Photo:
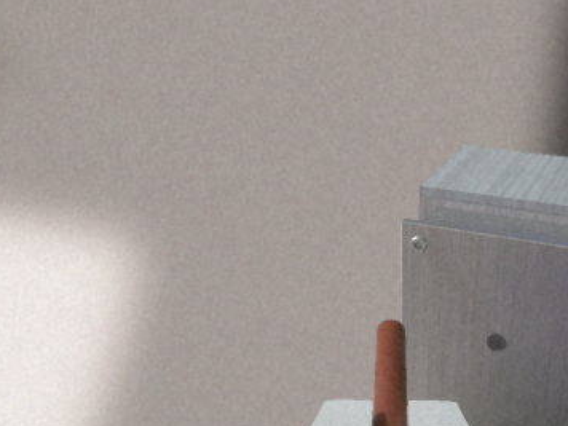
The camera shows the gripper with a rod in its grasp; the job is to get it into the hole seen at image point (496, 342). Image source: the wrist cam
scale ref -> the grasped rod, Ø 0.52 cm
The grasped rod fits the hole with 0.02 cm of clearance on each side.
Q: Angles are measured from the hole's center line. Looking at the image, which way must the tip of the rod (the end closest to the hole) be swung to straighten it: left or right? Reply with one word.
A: right
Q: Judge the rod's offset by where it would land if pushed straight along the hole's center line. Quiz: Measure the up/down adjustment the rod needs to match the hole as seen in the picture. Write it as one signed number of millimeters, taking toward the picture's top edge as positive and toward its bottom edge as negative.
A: -39.4 mm
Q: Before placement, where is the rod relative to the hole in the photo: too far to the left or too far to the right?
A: It's too far to the left.
